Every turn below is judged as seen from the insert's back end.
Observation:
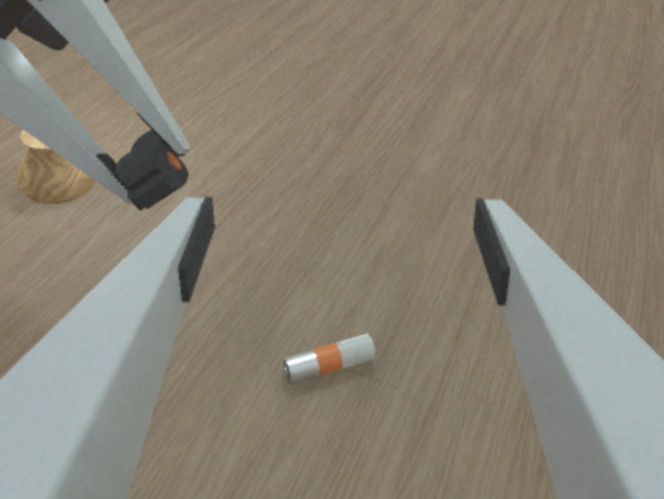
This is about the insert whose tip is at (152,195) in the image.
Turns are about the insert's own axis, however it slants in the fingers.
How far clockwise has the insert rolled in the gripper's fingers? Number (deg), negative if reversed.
-13
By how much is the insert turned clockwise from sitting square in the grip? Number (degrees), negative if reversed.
-13
